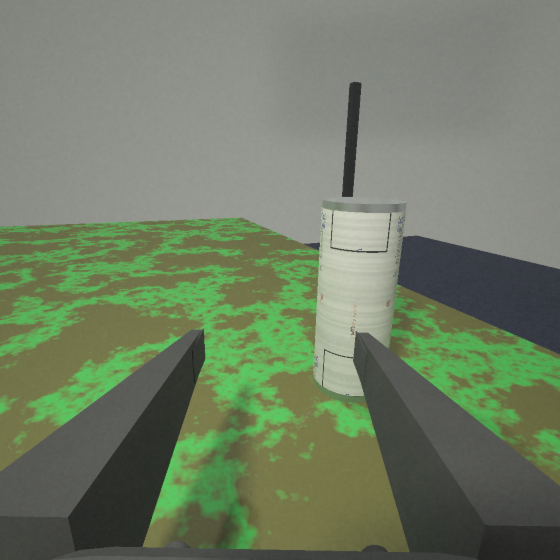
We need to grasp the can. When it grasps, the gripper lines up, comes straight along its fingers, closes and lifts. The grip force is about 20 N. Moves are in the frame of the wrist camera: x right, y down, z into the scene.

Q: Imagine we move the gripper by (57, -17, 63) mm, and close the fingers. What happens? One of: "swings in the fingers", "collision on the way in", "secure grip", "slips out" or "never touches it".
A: secure grip

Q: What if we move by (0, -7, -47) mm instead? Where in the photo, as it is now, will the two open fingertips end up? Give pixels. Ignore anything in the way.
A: (178, 347) and (380, 351)

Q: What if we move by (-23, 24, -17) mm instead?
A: (146, 401) and (311, 404)

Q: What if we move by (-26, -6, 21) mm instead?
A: (167, 326) and (301, 329)

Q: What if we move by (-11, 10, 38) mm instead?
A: (199, 348) and (322, 351)
